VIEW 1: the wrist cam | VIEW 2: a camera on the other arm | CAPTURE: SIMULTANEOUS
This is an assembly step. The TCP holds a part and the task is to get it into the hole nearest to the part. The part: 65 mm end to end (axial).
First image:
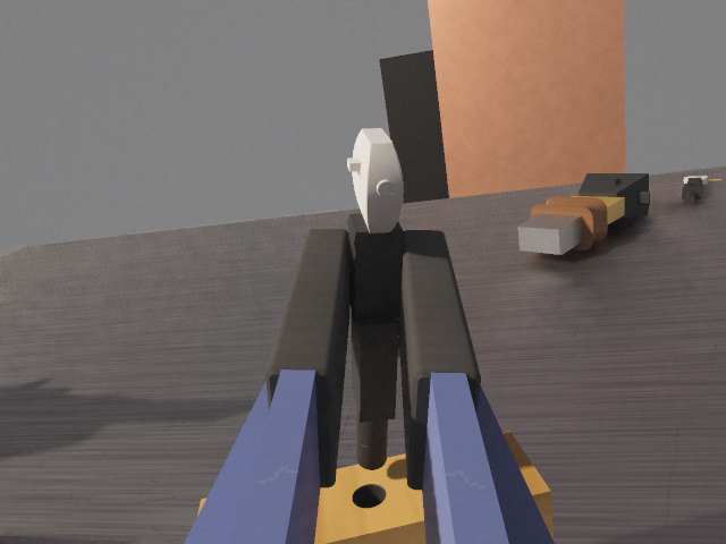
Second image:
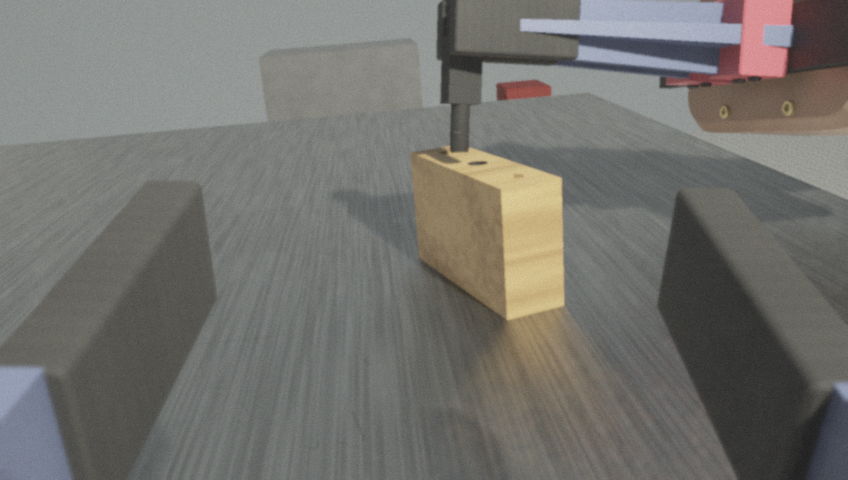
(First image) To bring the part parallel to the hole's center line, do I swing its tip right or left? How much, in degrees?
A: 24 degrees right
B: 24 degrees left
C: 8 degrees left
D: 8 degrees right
D
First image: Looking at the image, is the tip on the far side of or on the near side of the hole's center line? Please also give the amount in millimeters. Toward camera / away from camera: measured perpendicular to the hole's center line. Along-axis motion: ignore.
far side, 5.4 mm
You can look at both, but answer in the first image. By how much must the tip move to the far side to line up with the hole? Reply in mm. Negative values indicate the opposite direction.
-5.4
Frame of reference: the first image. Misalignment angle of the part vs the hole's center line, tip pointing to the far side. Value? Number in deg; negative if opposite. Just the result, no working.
10
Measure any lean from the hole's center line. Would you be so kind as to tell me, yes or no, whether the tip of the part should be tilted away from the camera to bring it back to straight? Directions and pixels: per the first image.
No
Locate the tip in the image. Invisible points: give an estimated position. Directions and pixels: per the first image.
x=371, y=459
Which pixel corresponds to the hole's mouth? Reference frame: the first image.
x=369, y=495
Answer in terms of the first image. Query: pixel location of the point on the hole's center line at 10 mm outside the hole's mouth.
x=361, y=452
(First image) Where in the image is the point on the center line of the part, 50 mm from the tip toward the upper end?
x=375, y=229
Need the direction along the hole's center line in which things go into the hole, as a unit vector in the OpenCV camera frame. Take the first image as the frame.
[0.16, 0.93, 0.32]
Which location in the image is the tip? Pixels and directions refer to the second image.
x=459, y=152
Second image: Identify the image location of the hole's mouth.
x=477, y=163
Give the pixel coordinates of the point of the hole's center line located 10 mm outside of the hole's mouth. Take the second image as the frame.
x=475, y=132
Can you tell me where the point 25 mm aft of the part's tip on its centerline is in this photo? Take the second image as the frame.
x=461, y=72
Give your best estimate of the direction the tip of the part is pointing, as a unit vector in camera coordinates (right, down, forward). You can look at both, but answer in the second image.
[-0.03, 0.99, 0.12]
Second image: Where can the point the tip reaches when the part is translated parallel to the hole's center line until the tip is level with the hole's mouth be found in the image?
x=459, y=164
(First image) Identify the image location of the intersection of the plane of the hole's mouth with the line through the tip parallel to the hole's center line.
x=374, y=475
